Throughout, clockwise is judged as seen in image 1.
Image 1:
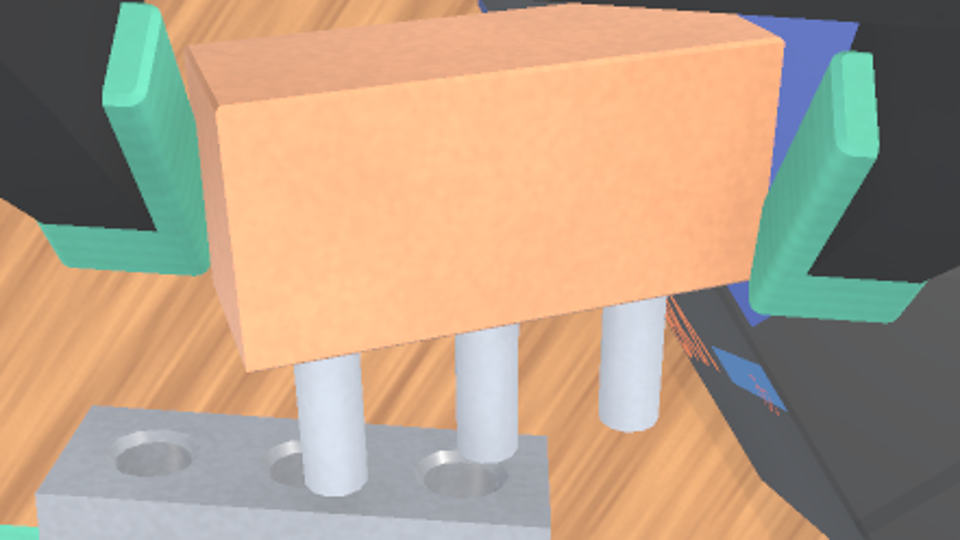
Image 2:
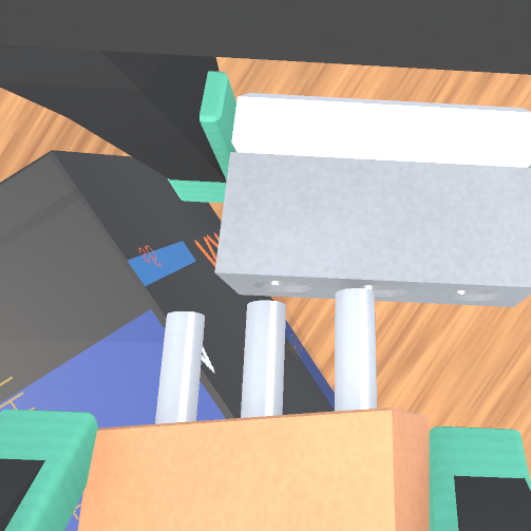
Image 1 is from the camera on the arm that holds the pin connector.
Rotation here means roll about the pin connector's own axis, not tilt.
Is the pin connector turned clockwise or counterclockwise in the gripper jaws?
Counterclockwise
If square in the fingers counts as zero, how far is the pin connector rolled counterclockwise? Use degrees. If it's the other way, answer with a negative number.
21
